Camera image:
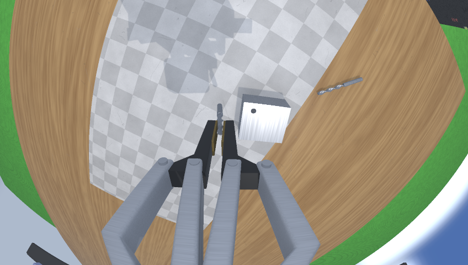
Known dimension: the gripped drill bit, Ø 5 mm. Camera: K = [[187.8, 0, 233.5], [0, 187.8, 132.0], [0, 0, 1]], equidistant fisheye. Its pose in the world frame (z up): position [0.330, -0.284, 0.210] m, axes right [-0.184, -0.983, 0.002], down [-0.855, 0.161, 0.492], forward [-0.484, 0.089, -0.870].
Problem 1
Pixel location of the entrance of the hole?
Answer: (253, 111)
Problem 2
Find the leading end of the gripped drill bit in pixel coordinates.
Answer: (219, 105)
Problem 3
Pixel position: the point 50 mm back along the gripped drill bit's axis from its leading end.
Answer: (220, 123)
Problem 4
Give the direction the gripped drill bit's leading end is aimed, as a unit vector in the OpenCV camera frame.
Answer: [-0.08, -0.39, 0.92]
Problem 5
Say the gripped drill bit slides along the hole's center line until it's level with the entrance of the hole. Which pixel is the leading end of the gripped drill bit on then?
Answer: (220, 102)
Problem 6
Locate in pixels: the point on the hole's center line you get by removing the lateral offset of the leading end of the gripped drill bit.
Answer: (254, 114)
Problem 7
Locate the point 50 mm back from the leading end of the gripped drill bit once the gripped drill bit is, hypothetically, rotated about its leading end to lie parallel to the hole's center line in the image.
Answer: (215, 129)
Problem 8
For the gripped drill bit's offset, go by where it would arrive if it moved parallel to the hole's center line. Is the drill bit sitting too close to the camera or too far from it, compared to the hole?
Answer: Too close
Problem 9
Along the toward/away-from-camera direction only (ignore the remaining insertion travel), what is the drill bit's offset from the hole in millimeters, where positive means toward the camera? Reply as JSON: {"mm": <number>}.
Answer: {"mm": 11}
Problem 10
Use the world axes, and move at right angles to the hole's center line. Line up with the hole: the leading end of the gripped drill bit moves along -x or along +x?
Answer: -x
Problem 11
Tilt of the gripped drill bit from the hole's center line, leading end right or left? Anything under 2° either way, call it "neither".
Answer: Left
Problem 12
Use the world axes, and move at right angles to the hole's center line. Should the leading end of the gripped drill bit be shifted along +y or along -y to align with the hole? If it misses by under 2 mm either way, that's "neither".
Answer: -y
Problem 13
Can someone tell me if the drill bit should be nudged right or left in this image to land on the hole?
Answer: It should be nudged right.
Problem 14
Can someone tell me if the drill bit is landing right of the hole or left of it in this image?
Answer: It's landing left of it.
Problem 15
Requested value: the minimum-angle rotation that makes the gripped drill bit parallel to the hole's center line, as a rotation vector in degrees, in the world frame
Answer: [-6, -5, 0]
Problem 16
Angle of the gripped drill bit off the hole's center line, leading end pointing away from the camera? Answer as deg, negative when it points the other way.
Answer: 6
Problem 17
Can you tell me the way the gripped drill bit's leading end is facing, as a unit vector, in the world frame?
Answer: [-0.09, 0.10, -0.99]
